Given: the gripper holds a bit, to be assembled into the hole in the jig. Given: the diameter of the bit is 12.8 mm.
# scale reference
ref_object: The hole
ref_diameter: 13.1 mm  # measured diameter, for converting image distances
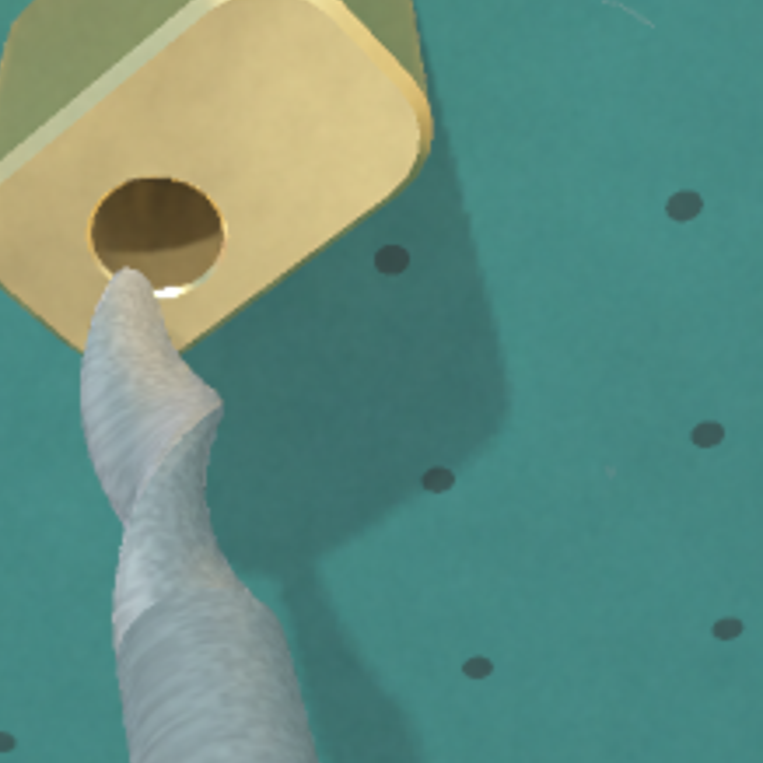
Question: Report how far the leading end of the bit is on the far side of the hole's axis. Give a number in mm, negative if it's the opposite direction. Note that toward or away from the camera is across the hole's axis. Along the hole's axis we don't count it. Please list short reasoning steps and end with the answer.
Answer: Leading end at (134, 324), hole at (157, 237)
Gap along the axis ≈ 7.3 mm
Pushed straight in, it lands at (138, 282)
Its miss has a component of 46.7 px farther from the camera
Scale that way ≈ 8.47 px/mm
Offset = 46.7 / 8.47 = 5.5 mm
So: +5.5
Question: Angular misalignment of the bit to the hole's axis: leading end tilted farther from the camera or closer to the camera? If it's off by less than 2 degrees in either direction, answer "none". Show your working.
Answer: If it were straight, the bit would be seen about 35° from end-on
It's seen about 31° from end-on
Its rear end leans 35 - 31 = 4° closer to the camera, so its leading end points farther from the camera
So: Farther
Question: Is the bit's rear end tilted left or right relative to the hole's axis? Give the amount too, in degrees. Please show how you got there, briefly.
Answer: Leading end at (134, 324)
50 mm back along its center line: (204, 666)
If it were straight, that would be at (101, 704)
The difference has a component of 98.7 px right
At about 13.43 px/mm, that's 98.7 / 13.43 = 7.3 mm
Its rear end leans asin(7.3 / 50) = 8° that way, so its leading end points left
So: Right, 8 degrees
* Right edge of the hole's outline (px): (223, 243)
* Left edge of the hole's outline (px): (91, 232)
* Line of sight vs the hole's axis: 32 degrees
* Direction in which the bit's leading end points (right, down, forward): [-0.15, -0.51, 0.85]
